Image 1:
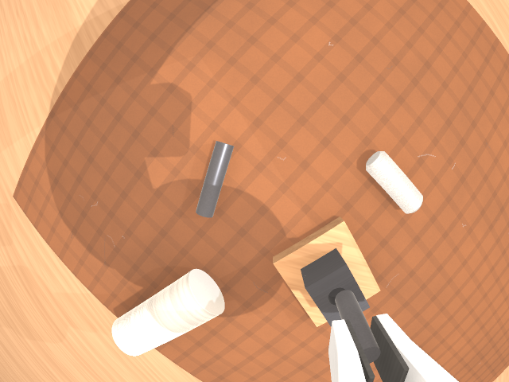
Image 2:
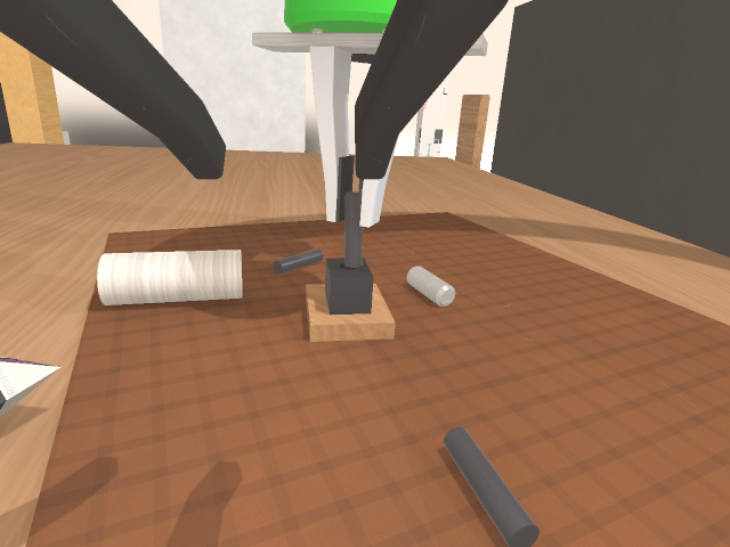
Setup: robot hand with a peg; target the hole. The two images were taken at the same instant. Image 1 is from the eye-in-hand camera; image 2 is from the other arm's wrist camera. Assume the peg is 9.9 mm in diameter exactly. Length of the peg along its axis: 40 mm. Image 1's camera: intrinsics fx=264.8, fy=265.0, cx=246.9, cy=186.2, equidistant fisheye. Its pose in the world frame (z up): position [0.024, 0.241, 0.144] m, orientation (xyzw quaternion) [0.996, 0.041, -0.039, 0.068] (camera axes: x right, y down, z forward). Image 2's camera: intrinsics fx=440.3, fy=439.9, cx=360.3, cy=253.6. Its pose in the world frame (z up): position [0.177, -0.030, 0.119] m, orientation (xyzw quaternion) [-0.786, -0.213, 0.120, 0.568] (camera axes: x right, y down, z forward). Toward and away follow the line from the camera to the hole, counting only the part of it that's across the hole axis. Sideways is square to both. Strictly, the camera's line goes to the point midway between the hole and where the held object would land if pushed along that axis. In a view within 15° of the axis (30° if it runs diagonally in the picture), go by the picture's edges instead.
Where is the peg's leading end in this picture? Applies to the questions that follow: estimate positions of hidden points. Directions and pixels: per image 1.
[344, 298]
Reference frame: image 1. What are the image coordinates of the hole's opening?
[338, 296]
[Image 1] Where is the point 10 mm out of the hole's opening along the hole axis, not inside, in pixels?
[342, 307]
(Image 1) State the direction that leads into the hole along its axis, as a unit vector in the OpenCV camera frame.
[0.08, -0.13, 0.99]
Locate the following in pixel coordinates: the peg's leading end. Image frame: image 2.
[353, 264]
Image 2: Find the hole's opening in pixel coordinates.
[348, 266]
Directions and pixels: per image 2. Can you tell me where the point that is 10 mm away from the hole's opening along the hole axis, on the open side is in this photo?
[348, 249]
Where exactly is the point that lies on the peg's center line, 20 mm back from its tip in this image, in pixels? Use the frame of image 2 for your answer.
[353, 230]
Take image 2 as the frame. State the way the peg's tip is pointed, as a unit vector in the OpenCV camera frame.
[-0.03, 0.93, 0.37]
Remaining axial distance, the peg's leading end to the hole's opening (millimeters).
2 mm
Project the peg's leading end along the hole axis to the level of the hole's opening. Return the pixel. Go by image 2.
[352, 267]
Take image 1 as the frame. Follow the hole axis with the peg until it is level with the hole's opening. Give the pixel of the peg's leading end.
[343, 296]
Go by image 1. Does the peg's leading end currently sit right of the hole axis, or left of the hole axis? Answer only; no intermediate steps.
right
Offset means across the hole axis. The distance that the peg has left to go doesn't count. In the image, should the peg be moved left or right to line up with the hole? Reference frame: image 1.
Left
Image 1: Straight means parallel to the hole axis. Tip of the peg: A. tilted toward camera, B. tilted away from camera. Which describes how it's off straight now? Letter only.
A
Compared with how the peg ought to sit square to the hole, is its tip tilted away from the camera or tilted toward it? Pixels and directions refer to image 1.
Toward it
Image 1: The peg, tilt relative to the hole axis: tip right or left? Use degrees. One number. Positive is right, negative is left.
2
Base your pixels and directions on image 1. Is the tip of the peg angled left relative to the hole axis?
no
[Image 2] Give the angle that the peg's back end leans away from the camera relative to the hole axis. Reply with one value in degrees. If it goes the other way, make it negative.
-3
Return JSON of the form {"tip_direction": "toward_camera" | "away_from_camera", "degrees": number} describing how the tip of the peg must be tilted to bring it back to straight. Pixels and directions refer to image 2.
{"tip_direction": "toward_camera", "degrees": 3}
